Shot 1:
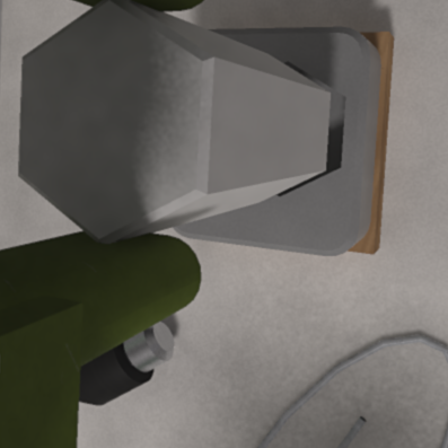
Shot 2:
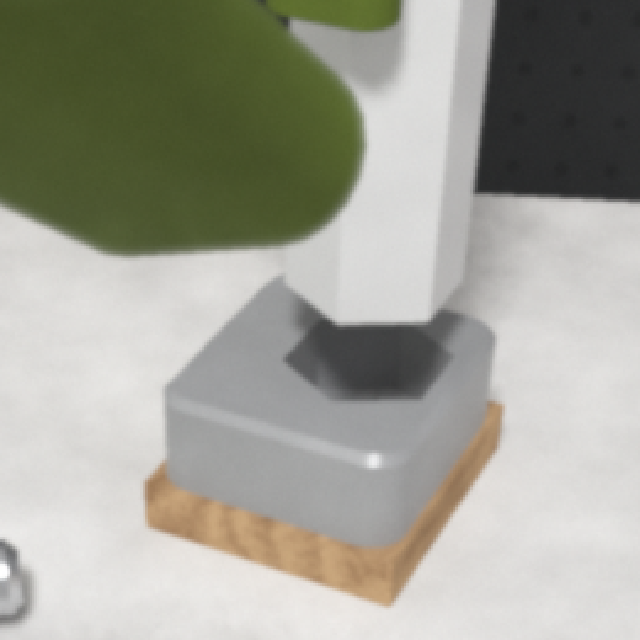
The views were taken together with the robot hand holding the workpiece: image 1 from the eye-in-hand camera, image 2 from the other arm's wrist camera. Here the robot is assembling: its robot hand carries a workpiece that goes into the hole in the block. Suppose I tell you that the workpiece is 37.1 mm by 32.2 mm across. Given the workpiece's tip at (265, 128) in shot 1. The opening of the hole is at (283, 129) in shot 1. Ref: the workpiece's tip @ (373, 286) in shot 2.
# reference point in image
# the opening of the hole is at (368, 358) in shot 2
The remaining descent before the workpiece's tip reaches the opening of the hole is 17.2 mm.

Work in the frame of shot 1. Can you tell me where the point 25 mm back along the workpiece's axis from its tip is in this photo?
(230, 127)
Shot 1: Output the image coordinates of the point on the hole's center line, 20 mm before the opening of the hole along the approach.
(261, 128)
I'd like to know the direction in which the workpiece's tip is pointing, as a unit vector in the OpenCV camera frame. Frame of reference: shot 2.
[0.00, 0.70, 0.71]
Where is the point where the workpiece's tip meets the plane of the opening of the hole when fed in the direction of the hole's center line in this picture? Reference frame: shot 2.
(368, 358)
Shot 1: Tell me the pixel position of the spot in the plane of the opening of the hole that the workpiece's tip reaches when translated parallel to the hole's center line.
(283, 129)
